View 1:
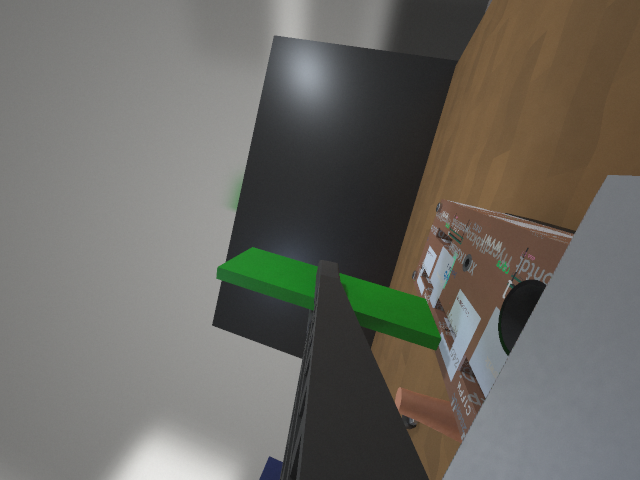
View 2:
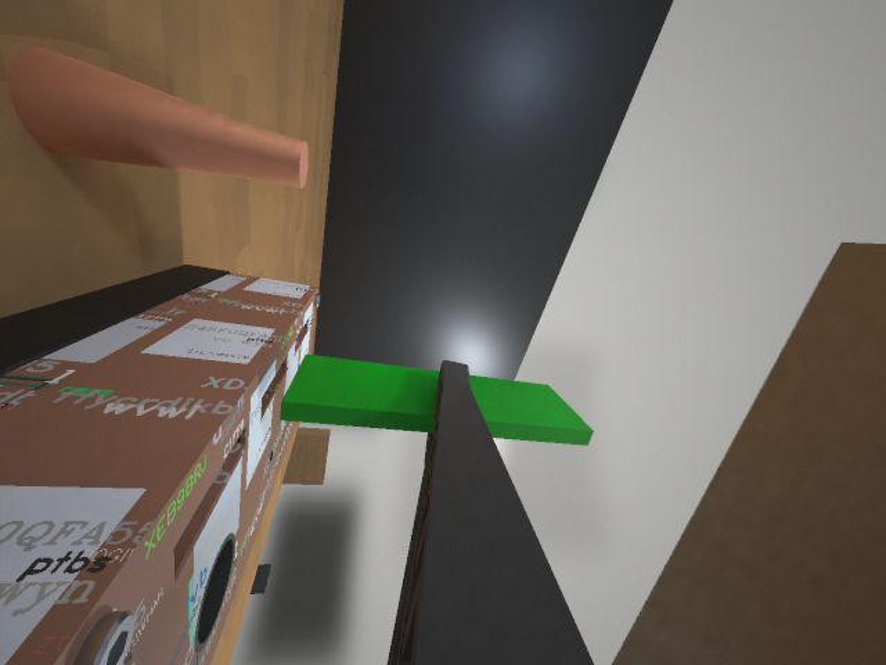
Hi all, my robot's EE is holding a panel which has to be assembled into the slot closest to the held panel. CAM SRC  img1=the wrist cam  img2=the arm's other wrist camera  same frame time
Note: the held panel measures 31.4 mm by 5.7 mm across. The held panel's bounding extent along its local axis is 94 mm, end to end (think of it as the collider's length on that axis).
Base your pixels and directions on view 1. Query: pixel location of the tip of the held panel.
(430, 321)
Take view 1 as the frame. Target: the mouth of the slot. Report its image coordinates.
(442, 320)
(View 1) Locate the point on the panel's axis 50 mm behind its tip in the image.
(321, 287)
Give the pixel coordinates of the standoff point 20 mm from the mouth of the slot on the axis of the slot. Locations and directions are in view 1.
(397, 305)
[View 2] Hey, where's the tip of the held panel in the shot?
(294, 382)
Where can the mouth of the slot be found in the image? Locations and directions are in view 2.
(277, 380)
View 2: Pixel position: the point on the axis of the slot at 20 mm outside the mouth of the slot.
(344, 387)
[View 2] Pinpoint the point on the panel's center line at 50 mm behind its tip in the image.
(452, 399)
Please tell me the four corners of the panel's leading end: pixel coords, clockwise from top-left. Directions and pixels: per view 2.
(305, 354), (303, 368), (279, 420), (281, 401)
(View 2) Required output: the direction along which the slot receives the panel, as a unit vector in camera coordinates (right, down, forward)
[-0.96, -0.14, -0.25]
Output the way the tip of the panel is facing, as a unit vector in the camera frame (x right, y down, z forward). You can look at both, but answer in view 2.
[-0.96, -0.15, -0.24]
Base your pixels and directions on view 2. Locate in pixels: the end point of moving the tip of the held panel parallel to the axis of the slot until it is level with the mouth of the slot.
(275, 380)
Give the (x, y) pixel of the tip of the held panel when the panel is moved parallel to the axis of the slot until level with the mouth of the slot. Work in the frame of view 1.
(443, 325)
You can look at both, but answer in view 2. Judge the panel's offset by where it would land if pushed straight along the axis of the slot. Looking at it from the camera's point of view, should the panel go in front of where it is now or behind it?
behind
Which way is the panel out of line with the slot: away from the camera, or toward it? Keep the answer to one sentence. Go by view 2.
It is out of line toward the camera.
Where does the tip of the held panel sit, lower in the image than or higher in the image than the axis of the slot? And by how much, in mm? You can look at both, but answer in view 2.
Lower, 0.1 mm
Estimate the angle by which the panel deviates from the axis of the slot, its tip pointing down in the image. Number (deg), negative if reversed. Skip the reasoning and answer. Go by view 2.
-1
